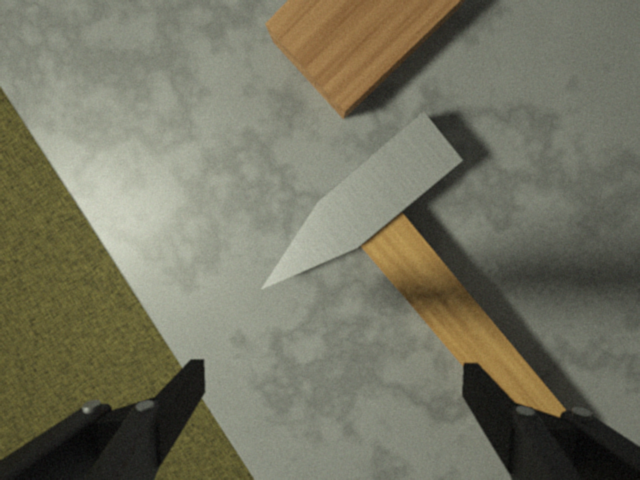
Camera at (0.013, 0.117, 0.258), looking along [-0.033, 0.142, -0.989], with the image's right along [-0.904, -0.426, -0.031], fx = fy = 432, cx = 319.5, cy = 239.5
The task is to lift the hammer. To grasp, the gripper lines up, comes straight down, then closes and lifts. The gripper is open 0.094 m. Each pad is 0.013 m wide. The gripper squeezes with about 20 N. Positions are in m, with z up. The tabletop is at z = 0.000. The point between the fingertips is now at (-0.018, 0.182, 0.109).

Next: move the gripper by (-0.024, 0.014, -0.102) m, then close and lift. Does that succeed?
No
